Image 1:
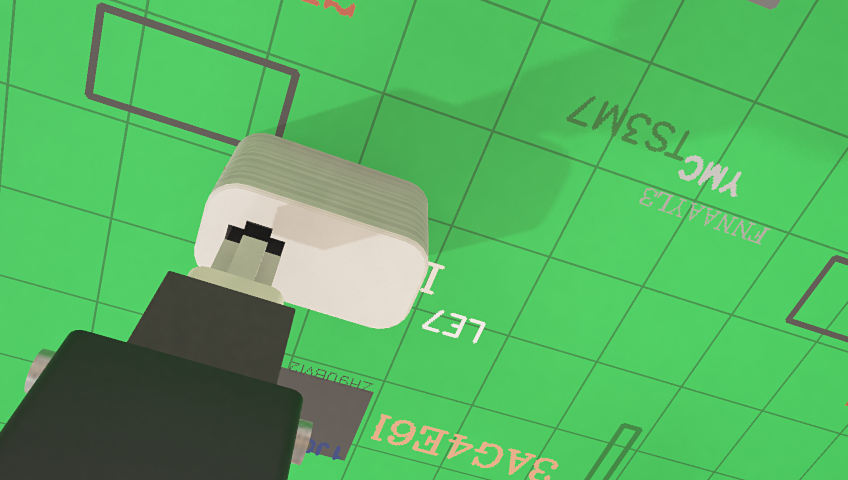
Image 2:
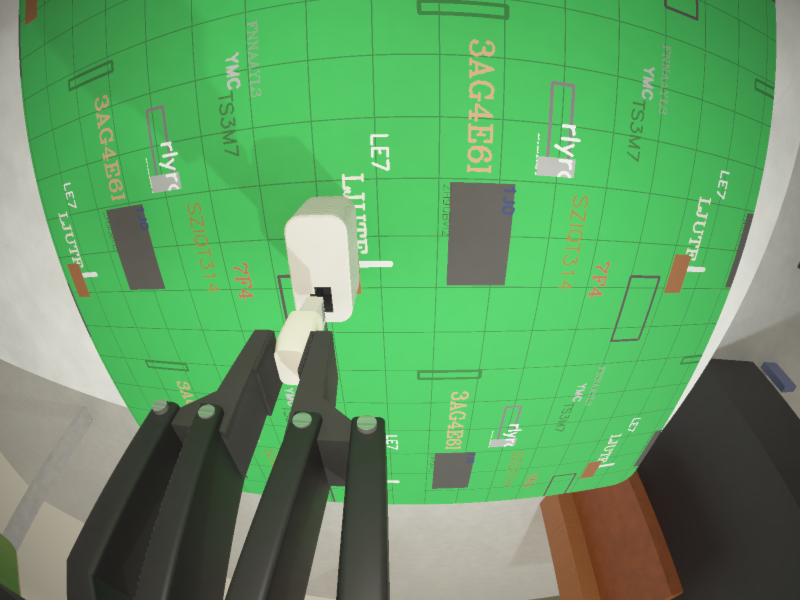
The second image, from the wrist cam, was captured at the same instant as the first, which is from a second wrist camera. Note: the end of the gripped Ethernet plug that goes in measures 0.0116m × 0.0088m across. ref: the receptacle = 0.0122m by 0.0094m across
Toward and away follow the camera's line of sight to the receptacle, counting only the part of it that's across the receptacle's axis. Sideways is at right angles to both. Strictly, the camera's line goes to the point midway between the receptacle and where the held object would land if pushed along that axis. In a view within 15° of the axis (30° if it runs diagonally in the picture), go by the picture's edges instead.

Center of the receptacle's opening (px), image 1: (252, 247)
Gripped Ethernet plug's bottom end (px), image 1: (248, 260)
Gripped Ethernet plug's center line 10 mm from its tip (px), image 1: (238, 287)
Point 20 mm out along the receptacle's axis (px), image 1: (231, 301)
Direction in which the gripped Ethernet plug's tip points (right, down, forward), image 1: [-0.01, -0.48, 0.88]
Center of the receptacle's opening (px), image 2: (323, 299)
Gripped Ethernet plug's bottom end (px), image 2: (316, 308)
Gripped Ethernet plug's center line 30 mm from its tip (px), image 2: (297, 355)
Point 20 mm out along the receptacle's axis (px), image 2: (314, 327)
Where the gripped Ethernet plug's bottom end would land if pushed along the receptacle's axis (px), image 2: (320, 299)
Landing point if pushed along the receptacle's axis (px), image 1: (256, 241)
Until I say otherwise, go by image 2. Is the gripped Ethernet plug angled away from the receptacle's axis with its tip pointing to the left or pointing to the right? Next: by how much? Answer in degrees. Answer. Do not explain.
Right, 1°
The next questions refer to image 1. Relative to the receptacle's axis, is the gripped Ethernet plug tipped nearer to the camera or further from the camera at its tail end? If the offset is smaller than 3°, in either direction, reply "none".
none
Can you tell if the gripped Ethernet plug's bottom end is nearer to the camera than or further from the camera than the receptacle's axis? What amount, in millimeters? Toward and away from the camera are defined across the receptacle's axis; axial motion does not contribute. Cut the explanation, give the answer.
Nearer, 1.6 mm
